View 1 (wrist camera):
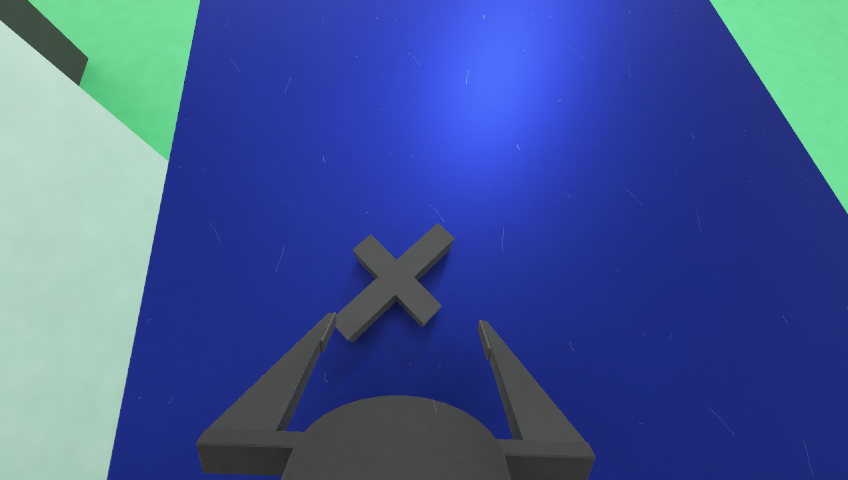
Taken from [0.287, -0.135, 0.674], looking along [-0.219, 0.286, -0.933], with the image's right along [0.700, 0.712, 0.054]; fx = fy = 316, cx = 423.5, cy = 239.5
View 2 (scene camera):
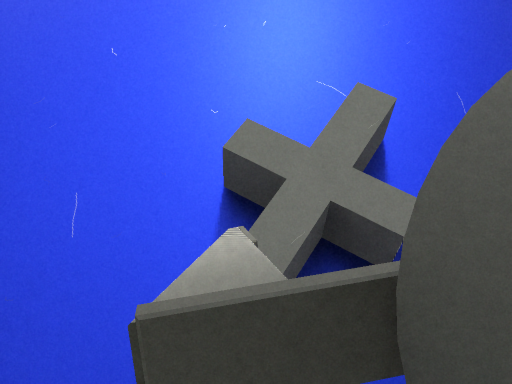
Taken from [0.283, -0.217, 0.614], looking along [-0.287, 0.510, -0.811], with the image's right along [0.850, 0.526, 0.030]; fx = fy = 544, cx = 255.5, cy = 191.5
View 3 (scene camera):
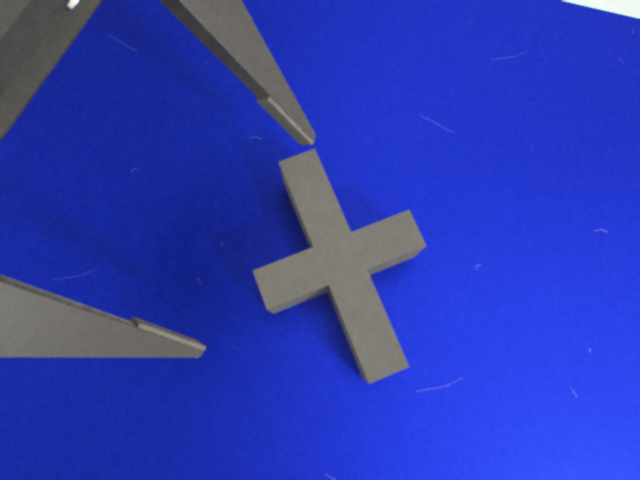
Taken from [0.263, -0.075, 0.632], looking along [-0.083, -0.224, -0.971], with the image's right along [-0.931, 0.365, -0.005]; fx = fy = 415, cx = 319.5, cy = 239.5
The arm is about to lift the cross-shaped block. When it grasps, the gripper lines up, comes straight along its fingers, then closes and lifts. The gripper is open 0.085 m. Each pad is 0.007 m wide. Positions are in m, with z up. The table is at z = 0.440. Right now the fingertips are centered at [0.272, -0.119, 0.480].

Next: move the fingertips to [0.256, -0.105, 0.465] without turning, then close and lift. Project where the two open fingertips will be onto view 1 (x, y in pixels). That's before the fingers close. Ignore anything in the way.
[342, 287] and [469, 294]

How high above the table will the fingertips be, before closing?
0.025 m

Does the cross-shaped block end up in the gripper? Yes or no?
No

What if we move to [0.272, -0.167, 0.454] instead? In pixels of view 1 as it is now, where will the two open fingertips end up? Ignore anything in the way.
[284, 377] and [419, 383]

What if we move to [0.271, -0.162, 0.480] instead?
[273, 371] and [426, 378]

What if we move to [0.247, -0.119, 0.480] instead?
[310, 287] and [448, 294]

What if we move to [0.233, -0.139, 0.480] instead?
[268, 294] and [410, 301]
